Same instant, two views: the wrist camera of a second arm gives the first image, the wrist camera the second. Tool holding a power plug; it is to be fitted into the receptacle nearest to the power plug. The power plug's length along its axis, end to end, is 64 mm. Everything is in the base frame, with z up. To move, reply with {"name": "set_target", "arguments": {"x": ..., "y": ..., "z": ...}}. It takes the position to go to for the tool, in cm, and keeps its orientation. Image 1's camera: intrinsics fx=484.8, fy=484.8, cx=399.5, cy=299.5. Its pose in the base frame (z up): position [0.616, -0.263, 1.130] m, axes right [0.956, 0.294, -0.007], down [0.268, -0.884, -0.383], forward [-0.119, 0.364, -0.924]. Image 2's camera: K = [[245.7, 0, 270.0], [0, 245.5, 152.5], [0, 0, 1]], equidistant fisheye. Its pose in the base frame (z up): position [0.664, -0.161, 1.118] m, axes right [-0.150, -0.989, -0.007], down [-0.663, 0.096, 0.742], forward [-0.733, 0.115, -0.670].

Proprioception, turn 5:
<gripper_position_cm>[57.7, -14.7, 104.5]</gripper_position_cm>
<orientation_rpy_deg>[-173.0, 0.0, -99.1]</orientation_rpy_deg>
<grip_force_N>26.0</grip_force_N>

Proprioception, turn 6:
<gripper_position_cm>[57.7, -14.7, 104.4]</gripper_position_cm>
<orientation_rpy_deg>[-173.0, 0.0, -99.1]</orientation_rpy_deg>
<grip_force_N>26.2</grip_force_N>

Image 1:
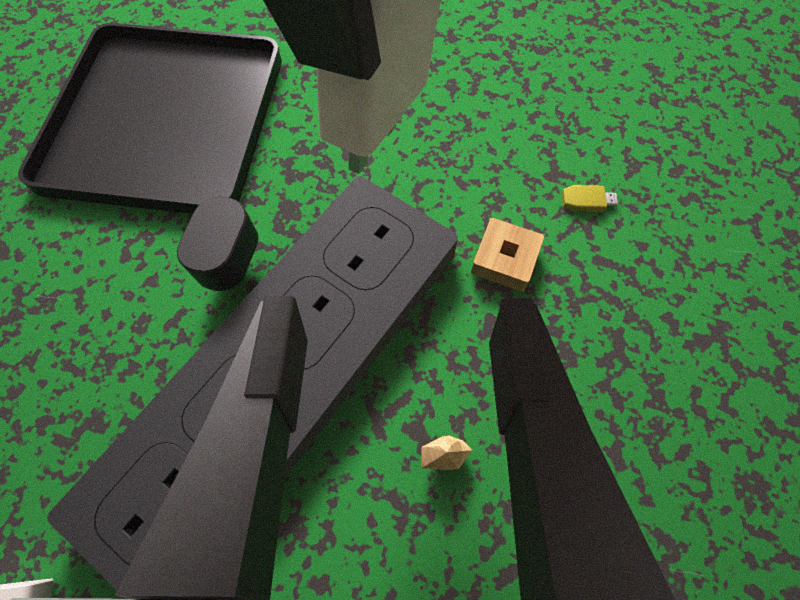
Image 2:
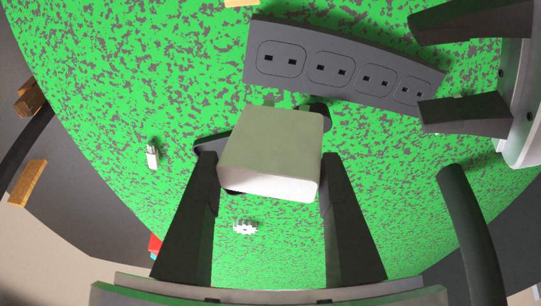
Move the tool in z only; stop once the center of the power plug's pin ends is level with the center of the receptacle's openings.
{"name": "set_target", "arguments": {"x": 57.7, "y": -14.7, "z": 96.4}}

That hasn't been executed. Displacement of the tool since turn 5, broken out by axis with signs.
[0.0, 0.0, -0.1]
